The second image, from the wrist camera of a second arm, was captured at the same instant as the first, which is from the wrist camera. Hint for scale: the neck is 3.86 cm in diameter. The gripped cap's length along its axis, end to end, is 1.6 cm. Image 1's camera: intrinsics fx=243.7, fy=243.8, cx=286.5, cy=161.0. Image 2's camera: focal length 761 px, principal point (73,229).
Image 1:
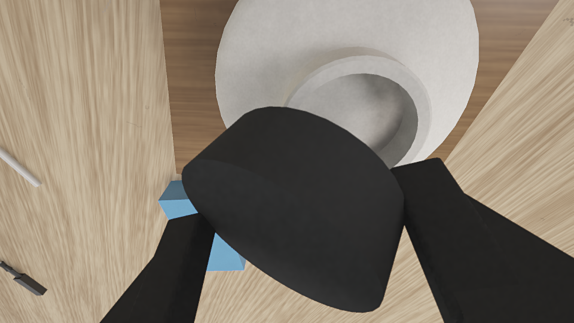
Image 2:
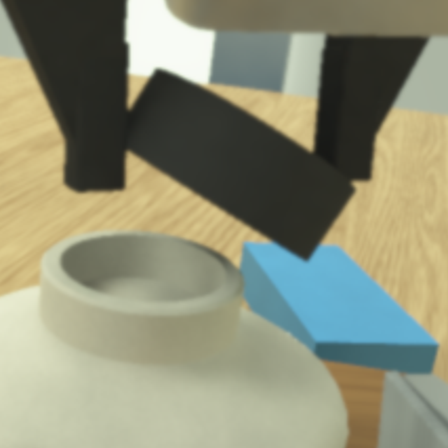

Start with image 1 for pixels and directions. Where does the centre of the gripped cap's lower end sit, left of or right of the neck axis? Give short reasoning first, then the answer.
Leading end at (305,188), neck at (352,136)
Gap along the axis ≈ 11.3 mm
Pushed straight on, it lands at (304,160)
Its miss has a component of 51.4 px left
Scale that way ≈ 3.81 px/mm
Offset = 51.4 / 3.81 = 13.5 mm
=> left
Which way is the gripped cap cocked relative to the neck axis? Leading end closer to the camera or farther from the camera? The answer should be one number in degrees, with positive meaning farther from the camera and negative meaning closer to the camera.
-5
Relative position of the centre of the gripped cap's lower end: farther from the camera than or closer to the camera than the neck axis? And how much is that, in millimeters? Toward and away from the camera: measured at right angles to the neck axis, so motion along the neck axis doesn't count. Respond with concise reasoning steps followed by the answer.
Image 1: leading end at (305,188), neck at (352,136)
Image 2: leading end at (207,199), neck at (142,264)
Let g be the gap along the axis, d the offset away from image 1's camera, and s the offset to the right in image 1
s ≈ -13.5 mm
In image 1 it looks 7.9 mm out along the axis: 0.53 g + 0.83 d + 0.17 s = 7.9
In image 2 it looks 13.9 mm out along the axis: 0.92 g + 0.37 d - 0.12 s = 13.9
Solving: g = 11.3 mm, d = 5.1 mm
=> 5.1 mm farther
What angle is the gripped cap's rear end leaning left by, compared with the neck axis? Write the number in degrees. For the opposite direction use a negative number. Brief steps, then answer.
Leading end at (305,188)
10 mm back along its center line: (283,221)
If it were straight, that would be at (305,221)
The difference has a component of 23.3 px left
At about 4.68 px/mm, that's 23.3 / 4.68 = 5.0 mm
Its rear end leans asin(5.0 / 10) = 30° that way, so its leading end points right
=> +30
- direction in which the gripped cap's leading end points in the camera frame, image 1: [0.50, -0.64, 0.58]
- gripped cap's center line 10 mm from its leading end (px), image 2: (235,155)
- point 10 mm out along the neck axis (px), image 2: (147,215)
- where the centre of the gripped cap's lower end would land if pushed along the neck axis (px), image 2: (200,253)
